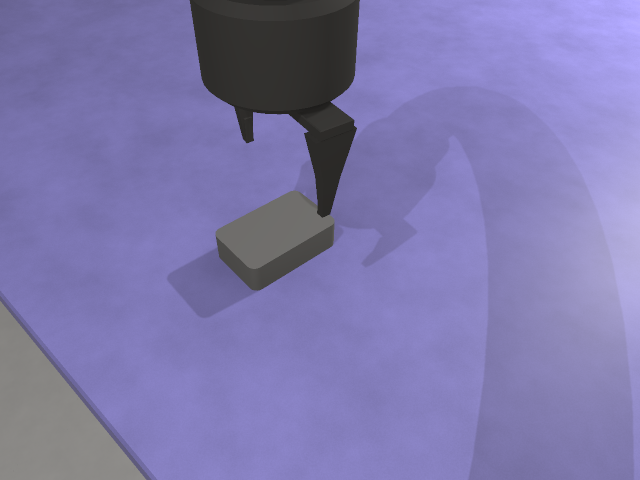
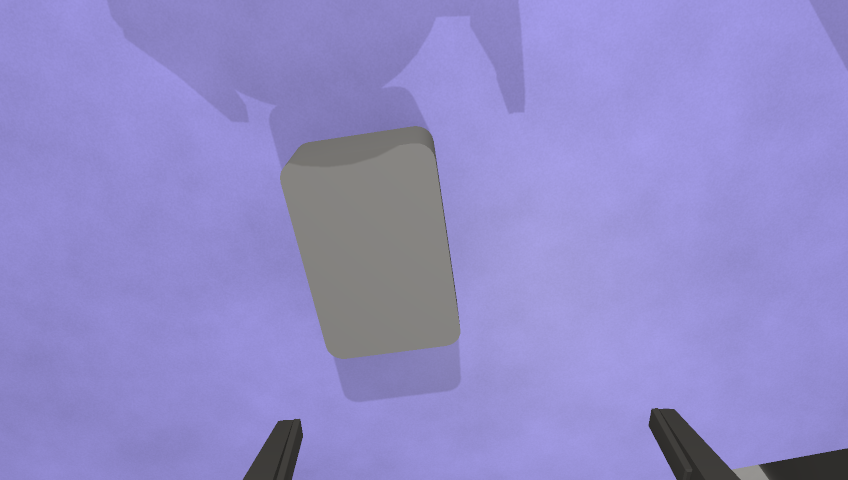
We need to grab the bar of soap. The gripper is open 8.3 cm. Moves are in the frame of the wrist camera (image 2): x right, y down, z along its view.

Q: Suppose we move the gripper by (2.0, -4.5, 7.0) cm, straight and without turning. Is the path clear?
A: No

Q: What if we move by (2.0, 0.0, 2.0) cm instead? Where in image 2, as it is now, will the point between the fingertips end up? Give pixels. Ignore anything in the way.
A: (541, 397)

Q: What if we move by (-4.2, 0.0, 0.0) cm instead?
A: (301, 421)

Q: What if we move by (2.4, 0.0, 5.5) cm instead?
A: (531, 367)

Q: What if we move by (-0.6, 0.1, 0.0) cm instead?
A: (449, 424)

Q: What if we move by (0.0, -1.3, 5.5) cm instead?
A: (460, 327)

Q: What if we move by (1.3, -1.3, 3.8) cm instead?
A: (506, 336)
